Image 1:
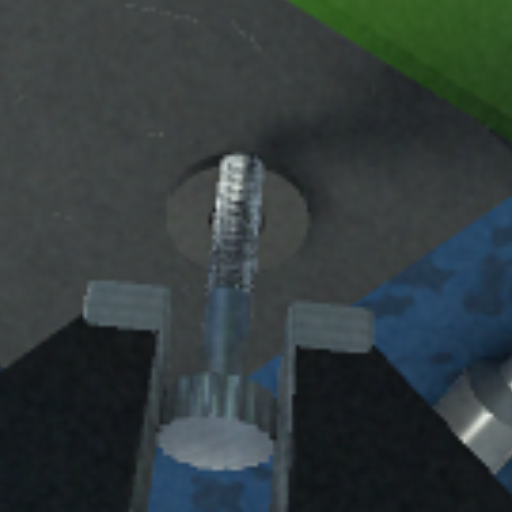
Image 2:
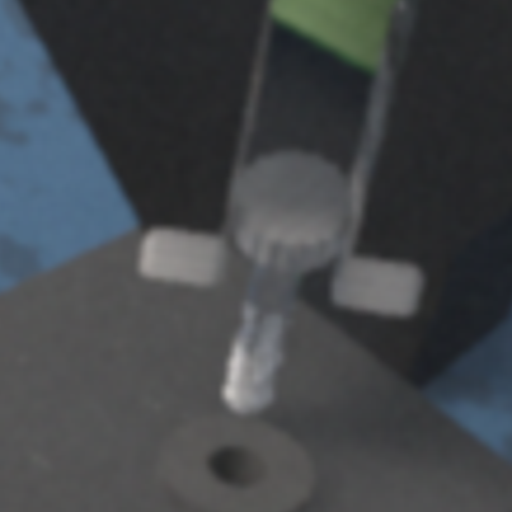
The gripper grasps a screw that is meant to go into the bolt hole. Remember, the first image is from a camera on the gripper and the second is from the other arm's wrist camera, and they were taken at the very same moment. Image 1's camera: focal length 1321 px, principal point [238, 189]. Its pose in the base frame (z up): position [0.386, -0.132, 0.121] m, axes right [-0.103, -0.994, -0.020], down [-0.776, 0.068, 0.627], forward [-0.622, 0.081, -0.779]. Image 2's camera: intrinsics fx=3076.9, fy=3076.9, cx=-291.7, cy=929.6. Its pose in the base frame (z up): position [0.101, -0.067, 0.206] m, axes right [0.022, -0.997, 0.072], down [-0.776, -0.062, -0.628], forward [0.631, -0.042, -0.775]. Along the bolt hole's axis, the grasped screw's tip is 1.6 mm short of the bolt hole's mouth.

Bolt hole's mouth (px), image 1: [237, 221]
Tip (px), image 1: [242, 165]
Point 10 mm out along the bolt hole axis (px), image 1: [235, 293]
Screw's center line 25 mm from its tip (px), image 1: [218, 414]
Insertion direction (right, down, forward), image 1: [0.02, -0.63, 0.78]
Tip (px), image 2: [247, 395]
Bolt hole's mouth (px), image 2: [237, 466]
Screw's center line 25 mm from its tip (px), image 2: [290, 217]
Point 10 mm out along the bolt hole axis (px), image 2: [261, 379]
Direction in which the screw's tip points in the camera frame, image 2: [0.02, 0.42, 0.91]
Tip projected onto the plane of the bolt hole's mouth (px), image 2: [244, 408]
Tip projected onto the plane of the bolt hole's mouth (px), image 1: [242, 155]
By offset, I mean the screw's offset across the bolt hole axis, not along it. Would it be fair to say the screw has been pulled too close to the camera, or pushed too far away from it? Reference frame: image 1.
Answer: pulled
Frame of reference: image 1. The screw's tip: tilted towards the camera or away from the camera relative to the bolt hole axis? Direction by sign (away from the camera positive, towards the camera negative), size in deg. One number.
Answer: -15
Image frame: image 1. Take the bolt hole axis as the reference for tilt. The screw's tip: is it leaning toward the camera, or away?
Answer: toward
